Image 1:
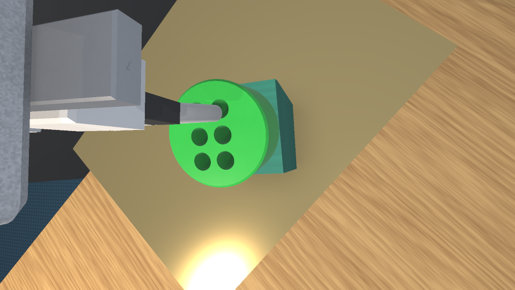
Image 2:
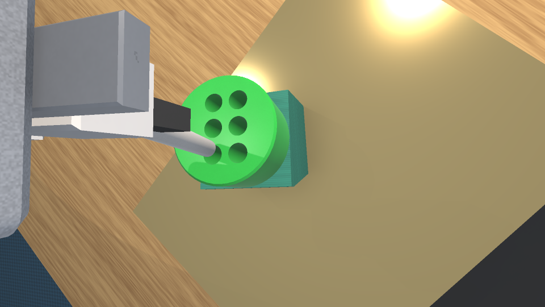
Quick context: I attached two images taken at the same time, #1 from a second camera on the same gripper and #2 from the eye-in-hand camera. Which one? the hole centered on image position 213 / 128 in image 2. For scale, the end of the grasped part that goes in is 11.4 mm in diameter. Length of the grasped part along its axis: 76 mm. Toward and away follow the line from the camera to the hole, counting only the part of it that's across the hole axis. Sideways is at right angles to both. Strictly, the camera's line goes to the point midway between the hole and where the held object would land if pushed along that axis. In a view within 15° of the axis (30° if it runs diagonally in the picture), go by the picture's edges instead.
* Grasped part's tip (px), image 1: [215, 113]
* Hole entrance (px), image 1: [222, 134]
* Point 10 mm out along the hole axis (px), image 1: [216, 136]
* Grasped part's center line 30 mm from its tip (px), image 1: [187, 113]
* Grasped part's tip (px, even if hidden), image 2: [208, 148]
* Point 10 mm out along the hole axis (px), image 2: [205, 124]
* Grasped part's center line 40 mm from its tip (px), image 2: [174, 135]
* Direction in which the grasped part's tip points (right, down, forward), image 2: [0.17, 0.16, 0.97]
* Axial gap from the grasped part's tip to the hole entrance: 6.5 mm
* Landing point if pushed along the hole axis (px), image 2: [213, 150]
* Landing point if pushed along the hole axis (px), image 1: [219, 113]
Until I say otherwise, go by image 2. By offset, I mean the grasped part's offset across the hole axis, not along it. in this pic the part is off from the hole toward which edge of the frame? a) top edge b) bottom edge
b
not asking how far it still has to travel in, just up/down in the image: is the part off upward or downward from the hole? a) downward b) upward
a
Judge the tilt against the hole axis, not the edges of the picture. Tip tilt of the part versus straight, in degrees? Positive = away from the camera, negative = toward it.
+5.5°
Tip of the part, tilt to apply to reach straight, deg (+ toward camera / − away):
5.5°
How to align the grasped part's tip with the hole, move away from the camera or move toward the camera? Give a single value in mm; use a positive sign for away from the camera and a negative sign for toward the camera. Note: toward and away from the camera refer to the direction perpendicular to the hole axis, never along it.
6.8
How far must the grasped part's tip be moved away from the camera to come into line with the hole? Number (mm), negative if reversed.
6.8
